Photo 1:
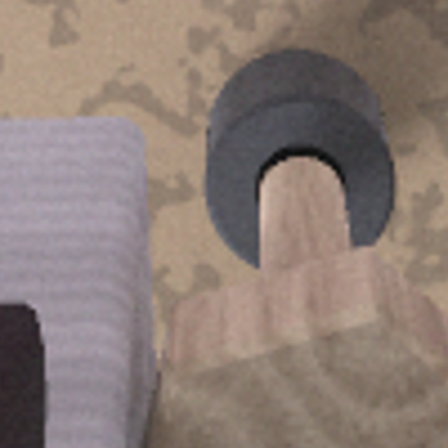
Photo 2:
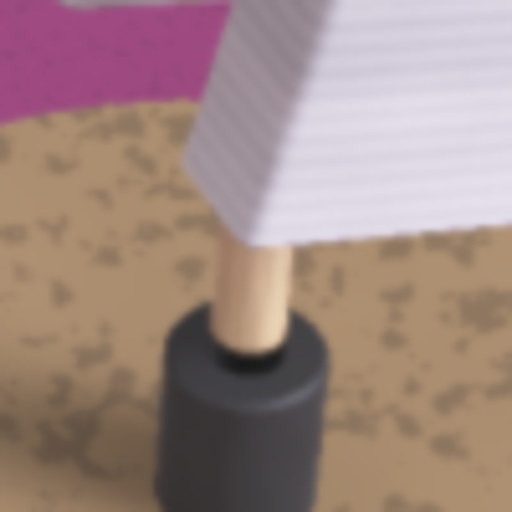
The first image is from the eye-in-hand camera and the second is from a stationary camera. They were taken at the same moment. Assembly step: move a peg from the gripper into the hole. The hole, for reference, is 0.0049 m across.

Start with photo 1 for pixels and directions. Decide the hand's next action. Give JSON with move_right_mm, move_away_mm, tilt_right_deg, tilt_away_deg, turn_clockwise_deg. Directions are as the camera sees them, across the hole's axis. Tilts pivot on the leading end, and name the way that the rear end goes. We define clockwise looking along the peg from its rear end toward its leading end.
{"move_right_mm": 0.0, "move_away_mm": 0.0, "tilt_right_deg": 0, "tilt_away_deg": 0, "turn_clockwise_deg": 0}
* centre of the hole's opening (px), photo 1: (300, 189)
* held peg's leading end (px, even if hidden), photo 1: (301, 195)
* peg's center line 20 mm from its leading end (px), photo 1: (311, 312)
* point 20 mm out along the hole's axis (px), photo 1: (310, 303)
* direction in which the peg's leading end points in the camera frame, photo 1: [0.04, -0.24, 0.97]
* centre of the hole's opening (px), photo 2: (247, 349)
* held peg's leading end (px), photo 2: (248, 332)
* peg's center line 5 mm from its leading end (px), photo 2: (253, 271)
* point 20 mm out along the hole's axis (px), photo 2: (267, 95)
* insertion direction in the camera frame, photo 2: [-0.06, 0.67, 0.74]
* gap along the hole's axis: 1 mm
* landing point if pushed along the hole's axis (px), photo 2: (246, 349)
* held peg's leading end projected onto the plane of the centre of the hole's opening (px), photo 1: (300, 188)
